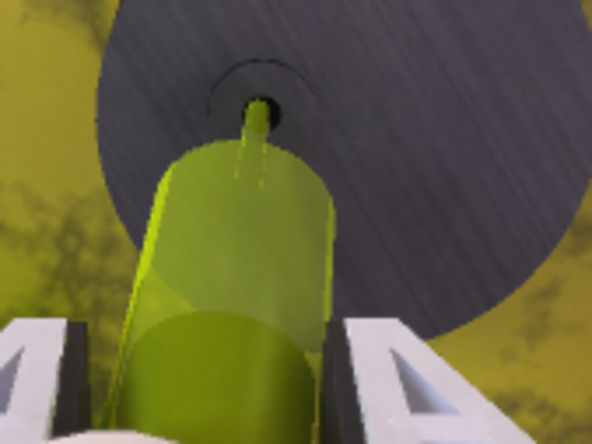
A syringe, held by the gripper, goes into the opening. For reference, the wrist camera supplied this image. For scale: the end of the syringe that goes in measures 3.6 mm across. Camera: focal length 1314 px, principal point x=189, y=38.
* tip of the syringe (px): x=258, y=109
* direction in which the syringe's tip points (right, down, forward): [0.12, -0.50, 0.86]
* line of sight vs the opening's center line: 15.3°
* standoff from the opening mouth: 1 mm
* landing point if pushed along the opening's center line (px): x=258, y=107
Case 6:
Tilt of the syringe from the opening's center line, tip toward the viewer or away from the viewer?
toward
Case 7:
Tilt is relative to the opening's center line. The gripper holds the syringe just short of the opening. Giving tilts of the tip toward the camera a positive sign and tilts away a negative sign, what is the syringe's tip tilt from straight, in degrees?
+16.7°
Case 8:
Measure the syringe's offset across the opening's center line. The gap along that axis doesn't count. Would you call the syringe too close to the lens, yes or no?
Yes
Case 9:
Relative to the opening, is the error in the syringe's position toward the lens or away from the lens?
Toward the lens
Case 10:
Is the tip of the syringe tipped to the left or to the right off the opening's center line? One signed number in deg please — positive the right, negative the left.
10.6
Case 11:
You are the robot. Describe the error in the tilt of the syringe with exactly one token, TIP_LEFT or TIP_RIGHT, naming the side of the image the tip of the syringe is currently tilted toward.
TIP_RIGHT
